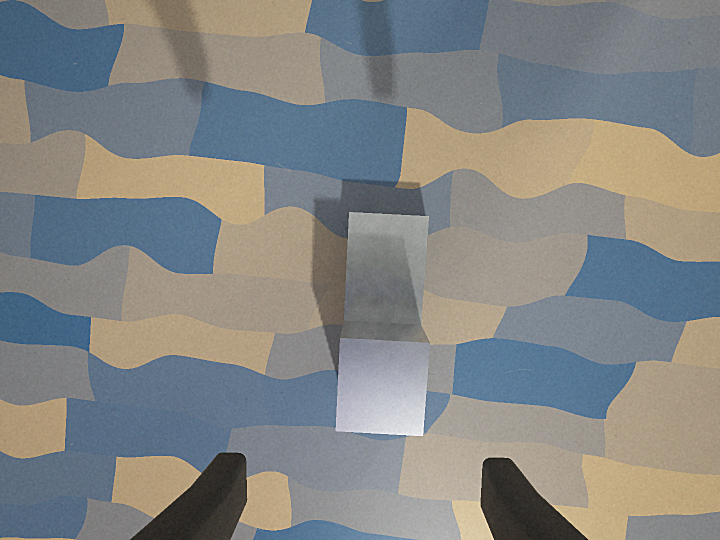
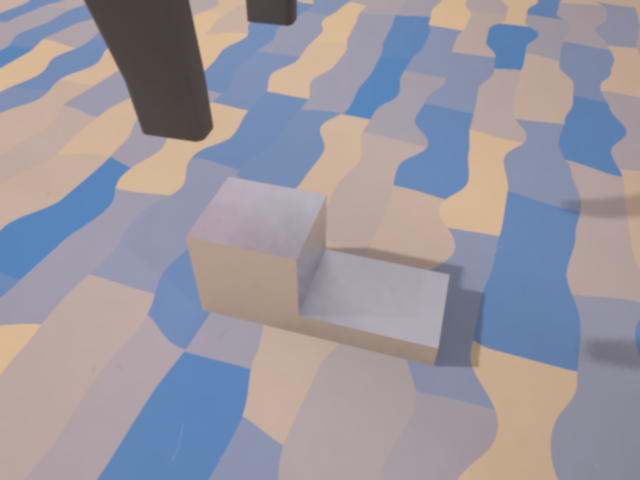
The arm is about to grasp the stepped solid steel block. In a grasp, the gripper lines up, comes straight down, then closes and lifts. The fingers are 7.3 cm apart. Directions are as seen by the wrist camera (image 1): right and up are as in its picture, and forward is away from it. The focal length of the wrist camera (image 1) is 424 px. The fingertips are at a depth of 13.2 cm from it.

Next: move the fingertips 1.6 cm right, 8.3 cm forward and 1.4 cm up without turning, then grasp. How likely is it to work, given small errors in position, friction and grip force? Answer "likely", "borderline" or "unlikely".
likely

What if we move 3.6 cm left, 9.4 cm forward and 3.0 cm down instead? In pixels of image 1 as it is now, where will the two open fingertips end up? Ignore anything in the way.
(226, 448) and (363, 451)

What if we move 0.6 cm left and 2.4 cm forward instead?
(247, 448) and (446, 451)

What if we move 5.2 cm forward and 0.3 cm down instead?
(278, 428) and (446, 431)

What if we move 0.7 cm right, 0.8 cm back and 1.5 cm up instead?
(264, 440) and (514, 445)
